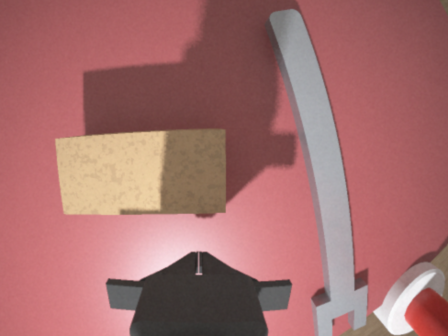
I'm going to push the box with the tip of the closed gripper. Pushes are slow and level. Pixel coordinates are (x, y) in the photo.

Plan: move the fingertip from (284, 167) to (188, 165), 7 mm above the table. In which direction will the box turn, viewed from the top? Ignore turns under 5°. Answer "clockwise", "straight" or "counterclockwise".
straight
